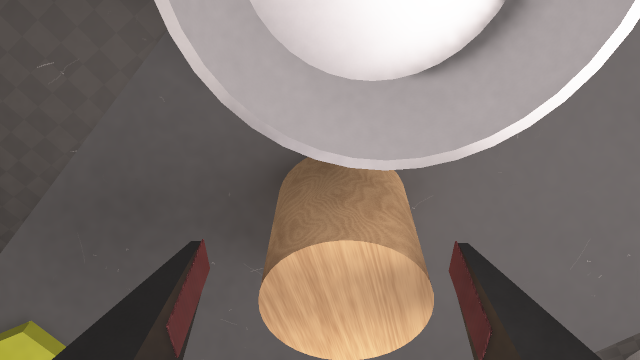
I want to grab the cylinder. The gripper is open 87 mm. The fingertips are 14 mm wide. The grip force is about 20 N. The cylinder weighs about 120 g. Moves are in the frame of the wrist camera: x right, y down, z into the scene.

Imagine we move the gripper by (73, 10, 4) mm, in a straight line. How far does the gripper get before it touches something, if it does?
About 21 mm

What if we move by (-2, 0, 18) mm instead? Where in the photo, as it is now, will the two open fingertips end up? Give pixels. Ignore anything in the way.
(214, 245) and (431, 247)

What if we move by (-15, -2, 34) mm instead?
(194, 235) and (390, 237)
